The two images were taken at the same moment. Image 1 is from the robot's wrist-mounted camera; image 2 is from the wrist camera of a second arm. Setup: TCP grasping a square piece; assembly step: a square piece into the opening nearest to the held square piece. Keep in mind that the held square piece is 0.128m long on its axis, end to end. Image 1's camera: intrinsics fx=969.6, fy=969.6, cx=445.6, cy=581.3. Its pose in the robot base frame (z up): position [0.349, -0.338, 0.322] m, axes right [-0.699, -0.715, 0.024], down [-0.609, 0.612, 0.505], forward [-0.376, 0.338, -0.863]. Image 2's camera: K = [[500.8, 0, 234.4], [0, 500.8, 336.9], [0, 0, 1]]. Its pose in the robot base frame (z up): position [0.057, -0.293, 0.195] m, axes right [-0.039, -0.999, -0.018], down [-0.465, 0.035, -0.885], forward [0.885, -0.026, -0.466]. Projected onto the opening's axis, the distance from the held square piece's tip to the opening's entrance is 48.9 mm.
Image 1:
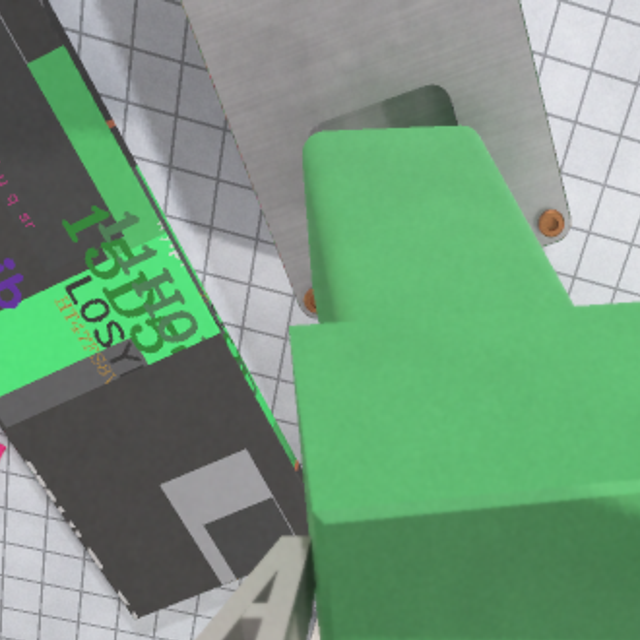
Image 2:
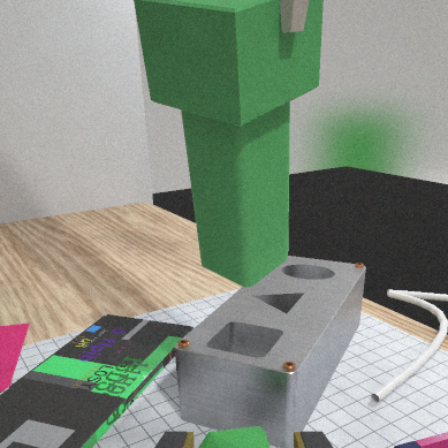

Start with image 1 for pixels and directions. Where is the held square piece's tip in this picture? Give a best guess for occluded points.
[393, 216]

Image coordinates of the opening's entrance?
[397, 181]

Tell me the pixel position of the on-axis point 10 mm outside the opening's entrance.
[396, 187]

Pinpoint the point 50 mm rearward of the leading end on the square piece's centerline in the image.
[433, 334]

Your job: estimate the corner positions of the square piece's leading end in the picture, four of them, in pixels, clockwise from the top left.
[305, 135], [476, 128], [469, 286], [317, 296]

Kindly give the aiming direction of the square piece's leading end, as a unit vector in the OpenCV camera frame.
[-0.18, -0.69, 0.70]

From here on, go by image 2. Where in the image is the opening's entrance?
[245, 338]

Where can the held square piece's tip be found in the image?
[244, 261]

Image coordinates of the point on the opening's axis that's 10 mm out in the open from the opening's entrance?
[245, 323]

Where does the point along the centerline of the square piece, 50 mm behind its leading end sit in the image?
[239, 178]

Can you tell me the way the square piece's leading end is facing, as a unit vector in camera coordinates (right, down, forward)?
[0.06, 0.72, 0.70]

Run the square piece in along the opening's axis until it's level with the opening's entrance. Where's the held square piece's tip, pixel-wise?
[245, 338]

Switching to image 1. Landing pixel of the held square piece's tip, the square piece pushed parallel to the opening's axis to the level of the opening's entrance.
[397, 182]

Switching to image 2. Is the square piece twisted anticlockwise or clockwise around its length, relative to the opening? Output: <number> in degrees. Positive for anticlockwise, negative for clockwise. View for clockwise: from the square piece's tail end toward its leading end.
-17.3

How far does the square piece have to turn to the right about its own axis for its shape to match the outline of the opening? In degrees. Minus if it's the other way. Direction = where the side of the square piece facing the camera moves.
17.3

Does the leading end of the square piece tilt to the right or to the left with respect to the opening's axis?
Right

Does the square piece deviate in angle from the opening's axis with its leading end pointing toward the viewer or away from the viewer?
Away

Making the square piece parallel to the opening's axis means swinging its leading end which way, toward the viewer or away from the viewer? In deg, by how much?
Toward, 16.5°

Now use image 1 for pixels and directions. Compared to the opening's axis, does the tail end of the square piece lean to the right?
Yes

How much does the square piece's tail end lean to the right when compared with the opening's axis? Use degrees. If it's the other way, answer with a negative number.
9.0
